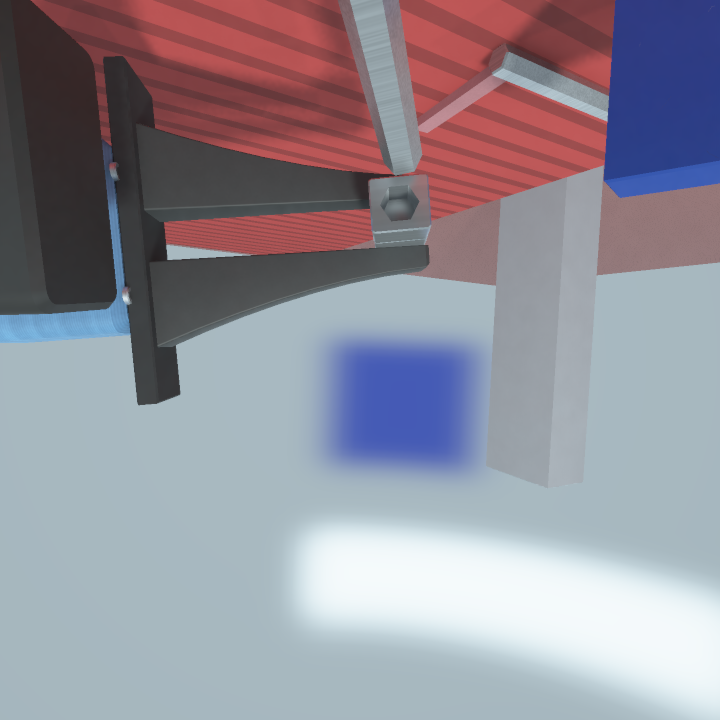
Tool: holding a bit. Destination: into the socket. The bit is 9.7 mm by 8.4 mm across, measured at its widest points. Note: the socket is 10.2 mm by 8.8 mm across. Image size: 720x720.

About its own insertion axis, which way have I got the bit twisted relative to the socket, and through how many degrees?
Counterclockwise, through 2.9 degrees.
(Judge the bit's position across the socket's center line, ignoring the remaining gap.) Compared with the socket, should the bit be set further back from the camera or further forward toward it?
Further forward
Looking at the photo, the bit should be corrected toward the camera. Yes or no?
Yes
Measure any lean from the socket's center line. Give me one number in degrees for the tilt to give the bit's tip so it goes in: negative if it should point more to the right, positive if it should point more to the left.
+9.9°
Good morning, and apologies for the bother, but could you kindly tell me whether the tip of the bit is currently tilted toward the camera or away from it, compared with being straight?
Toward
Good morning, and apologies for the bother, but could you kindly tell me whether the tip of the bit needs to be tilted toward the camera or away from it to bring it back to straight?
Away
